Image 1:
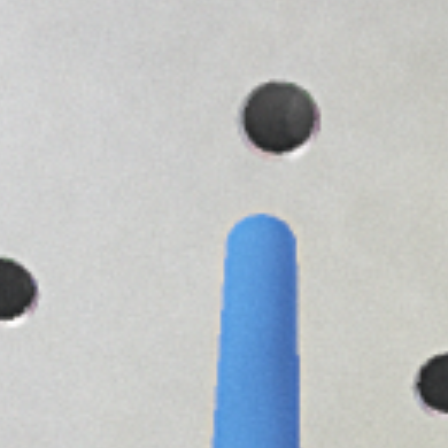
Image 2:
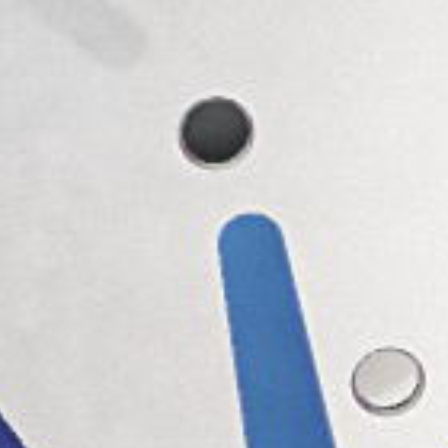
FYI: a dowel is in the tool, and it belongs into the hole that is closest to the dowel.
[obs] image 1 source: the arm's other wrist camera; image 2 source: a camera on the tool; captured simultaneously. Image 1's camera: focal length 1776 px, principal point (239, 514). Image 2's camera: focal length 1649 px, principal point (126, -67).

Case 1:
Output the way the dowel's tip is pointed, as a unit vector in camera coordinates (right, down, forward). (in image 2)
[0.00, -0.19, 0.98]

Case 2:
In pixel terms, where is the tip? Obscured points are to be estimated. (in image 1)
(261, 245)

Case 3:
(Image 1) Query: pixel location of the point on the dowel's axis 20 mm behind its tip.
(258, 342)

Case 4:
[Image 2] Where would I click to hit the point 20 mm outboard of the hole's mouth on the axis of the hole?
(228, 194)

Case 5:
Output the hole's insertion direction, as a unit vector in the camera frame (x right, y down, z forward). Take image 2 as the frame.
[-0.01, -0.19, 0.98]

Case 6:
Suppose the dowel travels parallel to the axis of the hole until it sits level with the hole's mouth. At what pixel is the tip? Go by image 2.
(225, 133)

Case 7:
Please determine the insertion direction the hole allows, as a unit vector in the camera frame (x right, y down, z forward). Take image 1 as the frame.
[0.03, -0.52, 0.85]

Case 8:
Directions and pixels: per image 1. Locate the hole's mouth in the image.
(278, 121)

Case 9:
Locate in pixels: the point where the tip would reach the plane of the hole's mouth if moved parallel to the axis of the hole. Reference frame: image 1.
(268, 122)

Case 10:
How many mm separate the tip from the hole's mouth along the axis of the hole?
33.2 mm

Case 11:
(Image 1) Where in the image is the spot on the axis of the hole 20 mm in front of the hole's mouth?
(275, 191)

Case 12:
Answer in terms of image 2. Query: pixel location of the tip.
(250, 242)

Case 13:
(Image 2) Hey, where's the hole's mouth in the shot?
(216, 133)

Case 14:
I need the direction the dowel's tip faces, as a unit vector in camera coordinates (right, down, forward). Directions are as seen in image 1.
[0.02, -0.52, 0.85]
